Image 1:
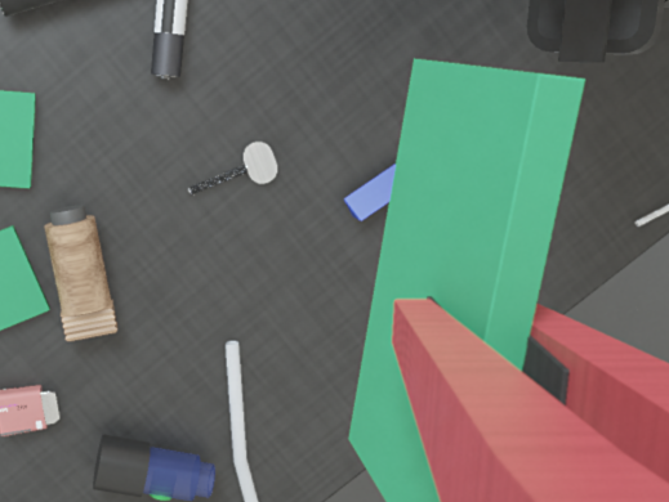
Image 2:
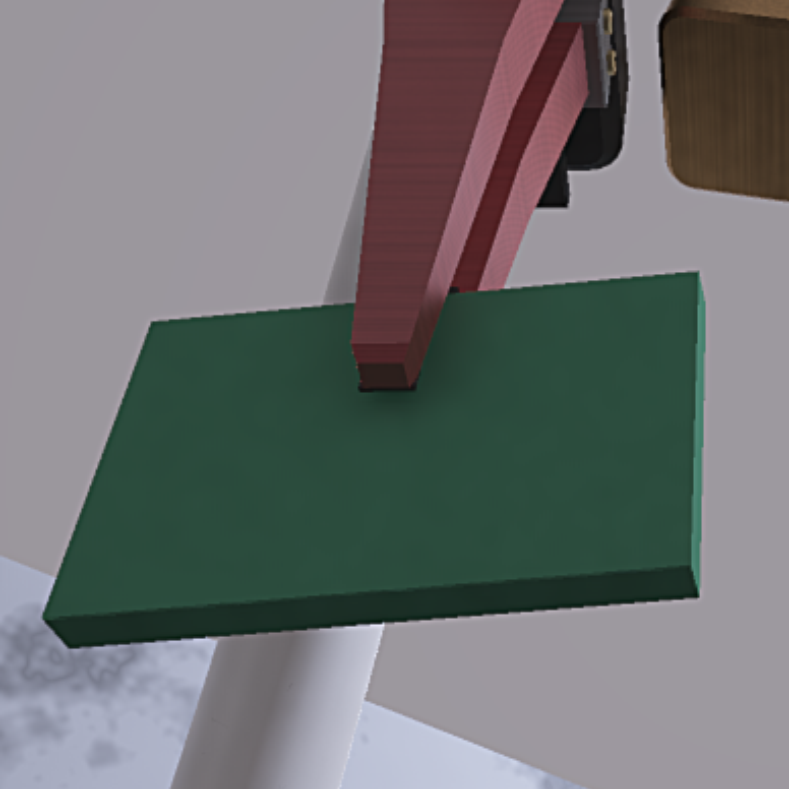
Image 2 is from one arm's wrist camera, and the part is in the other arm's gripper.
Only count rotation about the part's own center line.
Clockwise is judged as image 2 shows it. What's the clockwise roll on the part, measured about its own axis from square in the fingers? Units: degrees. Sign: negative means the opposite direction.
-7
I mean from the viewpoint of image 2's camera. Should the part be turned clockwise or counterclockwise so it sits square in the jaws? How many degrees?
7° clockwise
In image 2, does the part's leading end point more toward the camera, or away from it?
toward
